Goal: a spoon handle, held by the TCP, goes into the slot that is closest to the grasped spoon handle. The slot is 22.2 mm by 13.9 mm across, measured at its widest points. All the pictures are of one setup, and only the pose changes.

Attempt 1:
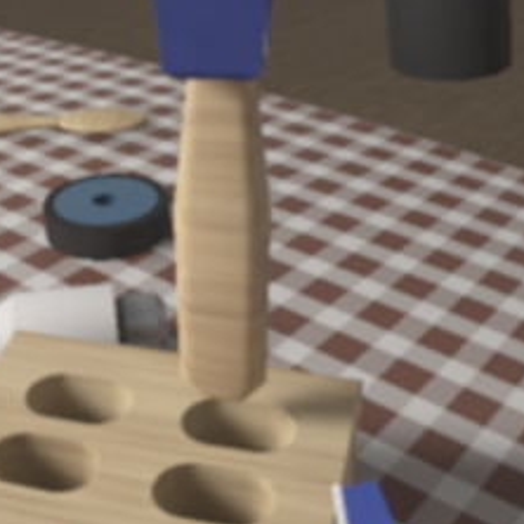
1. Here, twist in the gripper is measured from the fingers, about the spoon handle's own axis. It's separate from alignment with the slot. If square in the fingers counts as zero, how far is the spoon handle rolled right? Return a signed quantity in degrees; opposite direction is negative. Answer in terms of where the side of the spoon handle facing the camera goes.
-8
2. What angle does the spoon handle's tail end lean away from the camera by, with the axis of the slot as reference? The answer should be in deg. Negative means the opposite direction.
0
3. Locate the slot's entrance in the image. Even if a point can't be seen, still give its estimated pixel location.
(238, 424)
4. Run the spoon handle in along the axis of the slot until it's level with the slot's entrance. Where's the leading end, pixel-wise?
(223, 422)
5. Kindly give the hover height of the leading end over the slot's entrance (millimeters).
8 mm

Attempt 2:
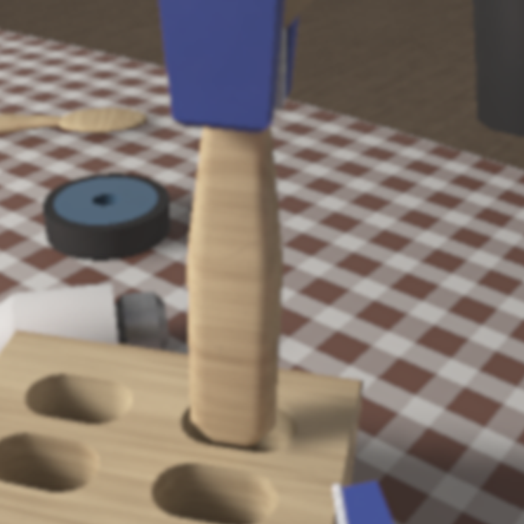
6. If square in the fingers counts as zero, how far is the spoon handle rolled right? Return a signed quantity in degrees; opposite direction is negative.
0
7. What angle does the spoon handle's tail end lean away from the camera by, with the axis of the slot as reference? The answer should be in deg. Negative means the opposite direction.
2
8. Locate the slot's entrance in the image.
(238, 424)
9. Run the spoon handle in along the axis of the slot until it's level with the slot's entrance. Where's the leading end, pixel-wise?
(233, 436)
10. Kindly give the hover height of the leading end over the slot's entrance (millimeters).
0 mm
